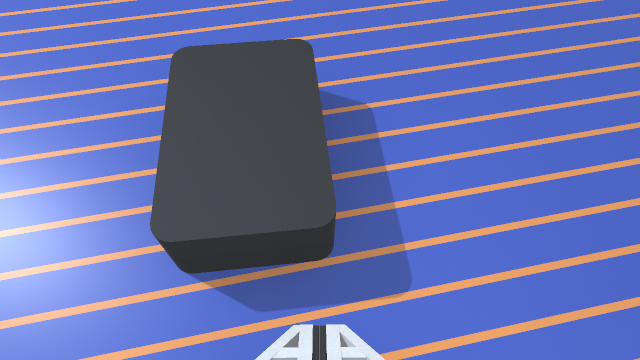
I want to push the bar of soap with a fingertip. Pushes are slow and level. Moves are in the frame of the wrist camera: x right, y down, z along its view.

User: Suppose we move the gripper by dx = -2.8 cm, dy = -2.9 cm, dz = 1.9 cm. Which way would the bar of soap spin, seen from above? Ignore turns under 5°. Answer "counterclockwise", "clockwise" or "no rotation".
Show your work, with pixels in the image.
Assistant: The push goes from (319, 349) to (226, 229).
In the image, it goes mostly up.
The center of mass is at (248, 145).
The push's line passes left of the center of mass.
Pushing up, left of the center of mass, turns it clockwise.
Answer: clockwise
